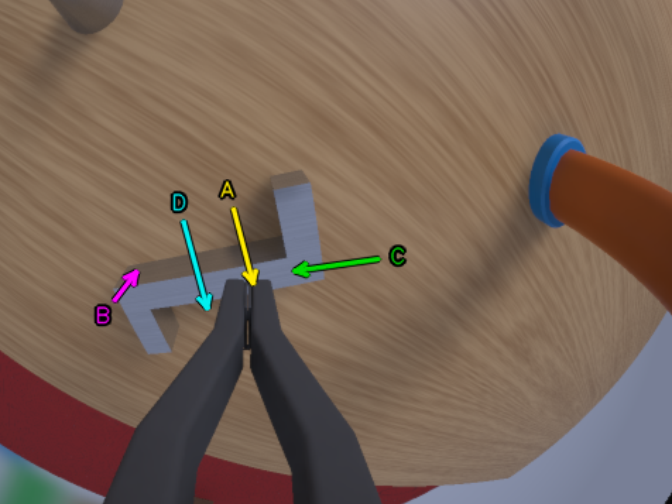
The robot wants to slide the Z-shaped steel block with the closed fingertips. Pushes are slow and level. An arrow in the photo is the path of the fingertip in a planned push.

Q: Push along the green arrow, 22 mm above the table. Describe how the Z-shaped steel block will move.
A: It slides along with almost no turn.
